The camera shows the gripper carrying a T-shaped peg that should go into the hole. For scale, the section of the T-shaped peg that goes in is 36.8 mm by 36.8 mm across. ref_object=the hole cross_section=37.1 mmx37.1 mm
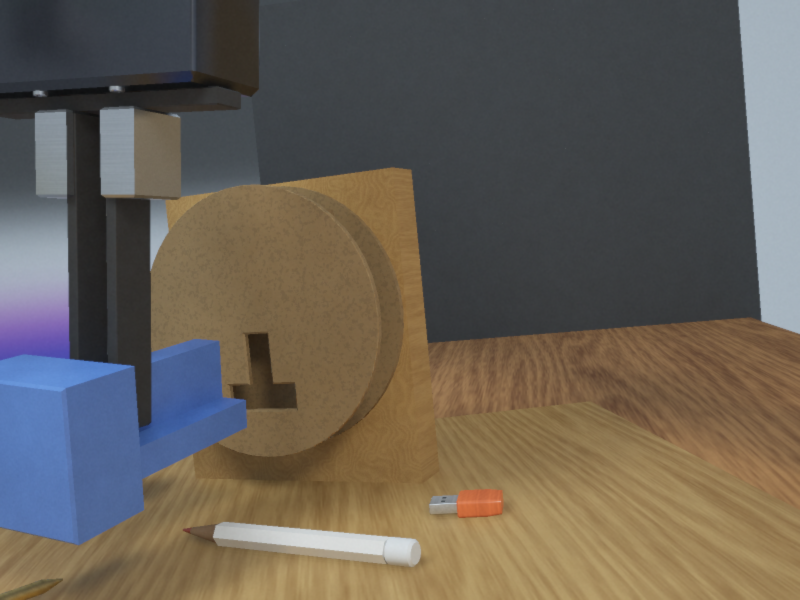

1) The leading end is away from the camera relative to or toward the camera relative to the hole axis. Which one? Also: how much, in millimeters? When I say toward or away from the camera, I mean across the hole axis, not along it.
5.6 mm toward
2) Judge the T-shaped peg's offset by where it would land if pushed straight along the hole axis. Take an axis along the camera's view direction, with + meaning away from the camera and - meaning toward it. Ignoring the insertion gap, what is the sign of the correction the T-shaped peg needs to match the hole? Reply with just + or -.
+
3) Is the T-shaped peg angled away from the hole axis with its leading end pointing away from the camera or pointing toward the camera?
Toward
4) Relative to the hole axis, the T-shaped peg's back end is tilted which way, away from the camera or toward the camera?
Away
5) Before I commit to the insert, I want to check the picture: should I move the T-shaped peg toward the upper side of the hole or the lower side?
Move it toward the lower side in the picture.
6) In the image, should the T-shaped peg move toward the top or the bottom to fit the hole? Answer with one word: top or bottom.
bottom
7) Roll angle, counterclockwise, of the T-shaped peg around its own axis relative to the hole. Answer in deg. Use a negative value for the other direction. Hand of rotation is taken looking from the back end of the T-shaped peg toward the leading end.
-7
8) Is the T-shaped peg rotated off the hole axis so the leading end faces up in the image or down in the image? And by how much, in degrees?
3 deg up
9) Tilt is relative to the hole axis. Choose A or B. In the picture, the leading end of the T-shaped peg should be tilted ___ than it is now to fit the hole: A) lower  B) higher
A
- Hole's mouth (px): (259, 372)
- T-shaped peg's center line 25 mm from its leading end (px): (173, 395)
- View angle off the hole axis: 34 deg
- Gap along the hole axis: 45.2 mm
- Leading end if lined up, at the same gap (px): (202, 388)
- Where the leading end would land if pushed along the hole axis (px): (267, 364)
